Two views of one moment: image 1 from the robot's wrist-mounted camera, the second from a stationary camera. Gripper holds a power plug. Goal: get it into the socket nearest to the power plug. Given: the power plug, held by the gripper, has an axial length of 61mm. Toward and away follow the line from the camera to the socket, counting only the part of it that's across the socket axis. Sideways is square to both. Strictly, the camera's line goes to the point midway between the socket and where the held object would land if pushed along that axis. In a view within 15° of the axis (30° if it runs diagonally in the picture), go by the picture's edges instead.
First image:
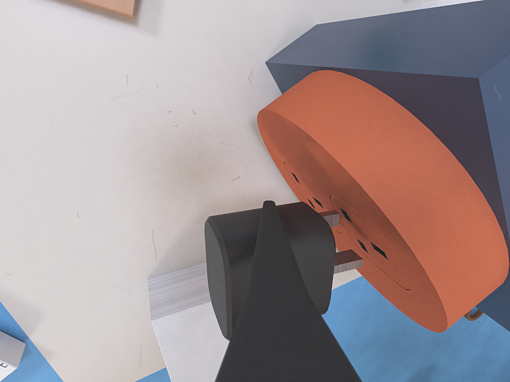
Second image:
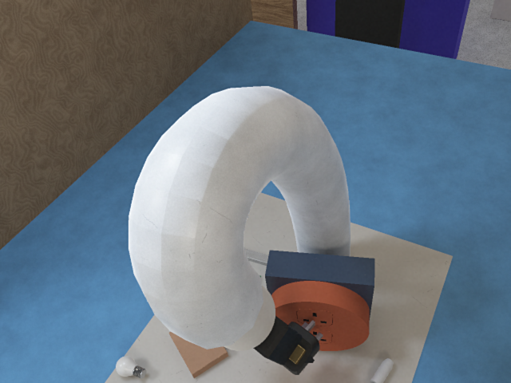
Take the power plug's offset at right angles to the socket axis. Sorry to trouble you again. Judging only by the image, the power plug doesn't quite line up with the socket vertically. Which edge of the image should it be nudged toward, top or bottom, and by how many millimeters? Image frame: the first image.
Bottom, 3 mm

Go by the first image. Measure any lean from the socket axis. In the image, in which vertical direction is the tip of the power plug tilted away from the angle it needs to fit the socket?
Down

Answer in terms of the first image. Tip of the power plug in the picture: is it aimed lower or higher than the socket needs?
lower

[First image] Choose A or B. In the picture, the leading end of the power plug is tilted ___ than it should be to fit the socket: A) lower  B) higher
A

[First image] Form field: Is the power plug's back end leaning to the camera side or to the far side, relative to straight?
The back end leans 25.6° to the camera side.

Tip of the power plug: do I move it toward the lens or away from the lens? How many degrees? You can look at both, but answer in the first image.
Toward the lens, 25.6°

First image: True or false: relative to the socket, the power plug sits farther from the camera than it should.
True

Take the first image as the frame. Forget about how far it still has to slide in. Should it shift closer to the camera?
Yes
